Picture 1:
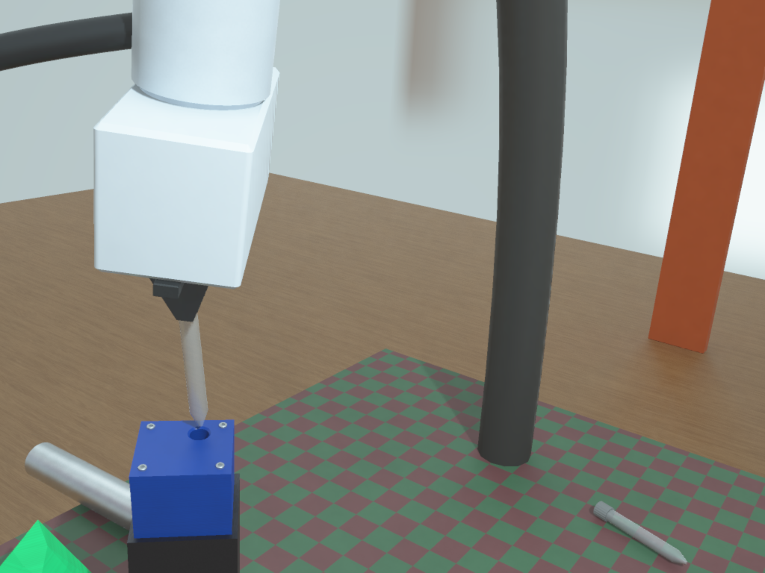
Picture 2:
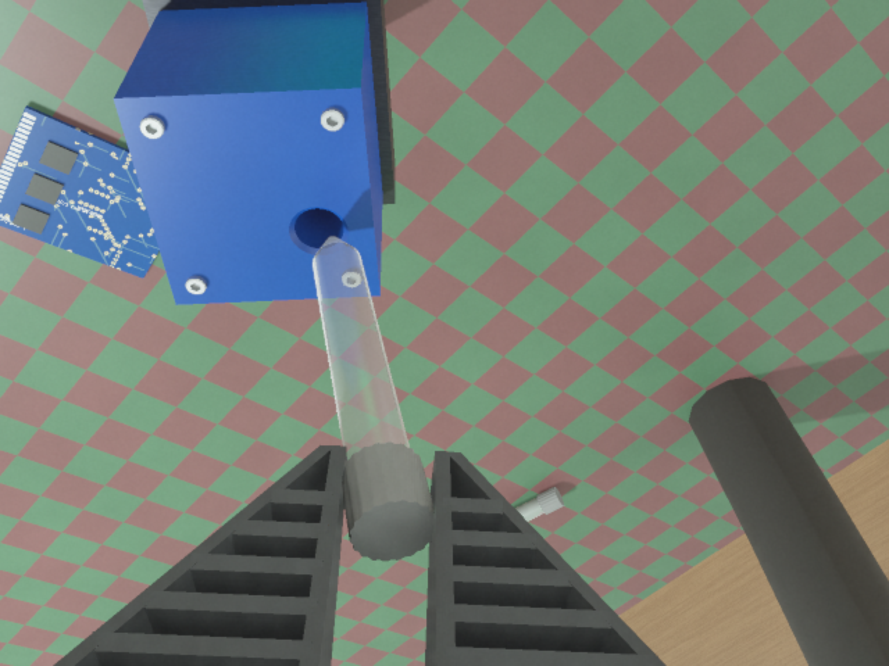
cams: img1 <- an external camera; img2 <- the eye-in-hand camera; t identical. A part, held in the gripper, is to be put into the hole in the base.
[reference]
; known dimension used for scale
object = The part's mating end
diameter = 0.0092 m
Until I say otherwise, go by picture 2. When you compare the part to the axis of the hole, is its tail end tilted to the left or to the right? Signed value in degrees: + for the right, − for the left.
+9

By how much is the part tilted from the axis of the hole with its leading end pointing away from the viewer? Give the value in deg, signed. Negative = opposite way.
+7

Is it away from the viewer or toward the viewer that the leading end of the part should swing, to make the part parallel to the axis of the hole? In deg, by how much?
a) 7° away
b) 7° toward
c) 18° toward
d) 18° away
b

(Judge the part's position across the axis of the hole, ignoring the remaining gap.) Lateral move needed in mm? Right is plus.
-2.8 mm

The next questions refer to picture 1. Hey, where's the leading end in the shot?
(200, 425)

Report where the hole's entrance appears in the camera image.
(199, 433)

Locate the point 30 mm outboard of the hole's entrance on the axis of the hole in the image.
(197, 384)

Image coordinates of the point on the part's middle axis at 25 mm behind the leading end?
(195, 380)

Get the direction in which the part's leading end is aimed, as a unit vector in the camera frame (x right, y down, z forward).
[0.03, 0.95, 0.30]

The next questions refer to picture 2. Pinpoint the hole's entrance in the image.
(318, 231)

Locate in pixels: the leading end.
(332, 241)

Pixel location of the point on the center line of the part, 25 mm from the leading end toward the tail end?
(348, 314)

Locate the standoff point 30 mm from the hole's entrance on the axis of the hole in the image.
(307, 334)

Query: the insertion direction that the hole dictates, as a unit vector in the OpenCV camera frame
[-0.03, -0.67, 0.74]

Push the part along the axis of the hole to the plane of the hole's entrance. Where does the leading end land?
(333, 233)

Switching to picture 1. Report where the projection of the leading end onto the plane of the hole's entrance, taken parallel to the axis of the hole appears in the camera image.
(200, 429)

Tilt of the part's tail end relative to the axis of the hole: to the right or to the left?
left

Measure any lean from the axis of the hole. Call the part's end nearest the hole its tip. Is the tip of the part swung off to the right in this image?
Yes.
